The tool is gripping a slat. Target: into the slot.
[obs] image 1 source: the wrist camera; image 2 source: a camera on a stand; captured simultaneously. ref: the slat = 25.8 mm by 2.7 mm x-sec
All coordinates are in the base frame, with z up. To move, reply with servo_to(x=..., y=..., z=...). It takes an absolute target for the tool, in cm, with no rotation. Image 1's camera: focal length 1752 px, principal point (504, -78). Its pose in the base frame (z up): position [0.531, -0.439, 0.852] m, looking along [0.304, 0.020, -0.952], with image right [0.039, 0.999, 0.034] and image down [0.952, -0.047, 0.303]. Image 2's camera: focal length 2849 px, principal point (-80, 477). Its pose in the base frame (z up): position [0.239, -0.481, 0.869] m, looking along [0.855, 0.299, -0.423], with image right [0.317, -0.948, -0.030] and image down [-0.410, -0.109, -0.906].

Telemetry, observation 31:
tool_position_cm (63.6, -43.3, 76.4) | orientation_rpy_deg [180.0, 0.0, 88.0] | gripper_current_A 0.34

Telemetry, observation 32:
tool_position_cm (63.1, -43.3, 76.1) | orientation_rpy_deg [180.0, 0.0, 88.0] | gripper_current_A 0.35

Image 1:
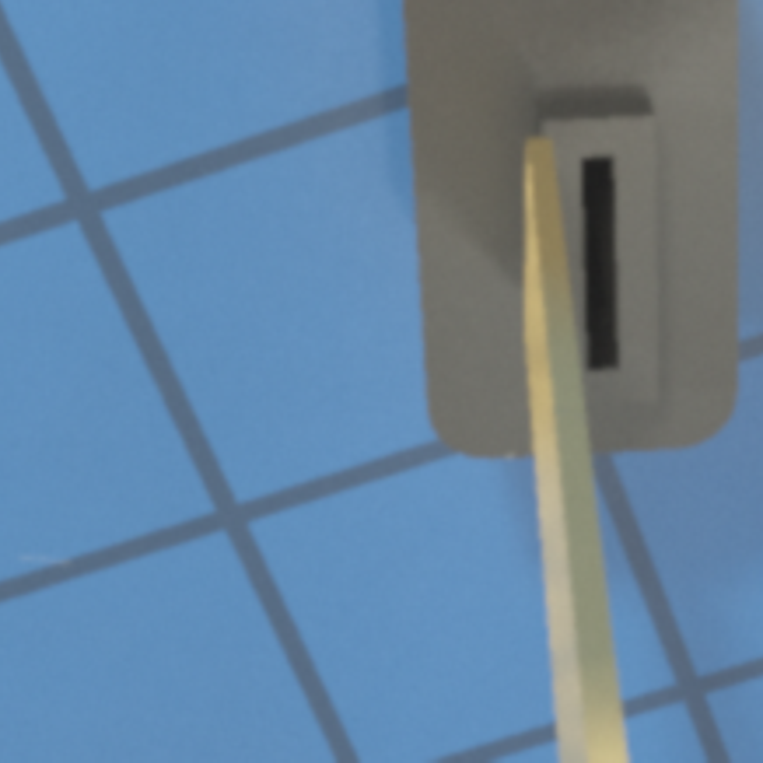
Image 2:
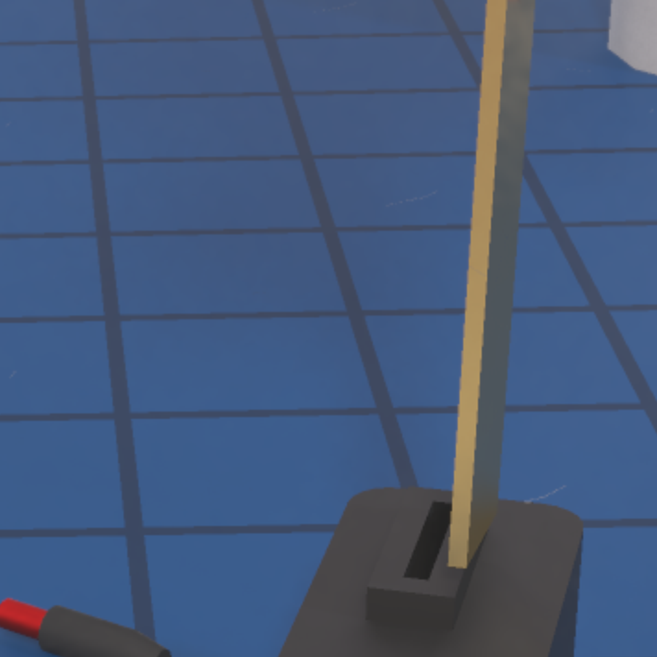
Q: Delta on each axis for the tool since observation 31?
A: (-0.5, 0.0, -0.3)
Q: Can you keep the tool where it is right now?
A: servo_to(x=63.1, y=-43.3, z=76.1)
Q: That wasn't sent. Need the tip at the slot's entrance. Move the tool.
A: servo_to(x=63.7, y=-42.6, z=75.7)
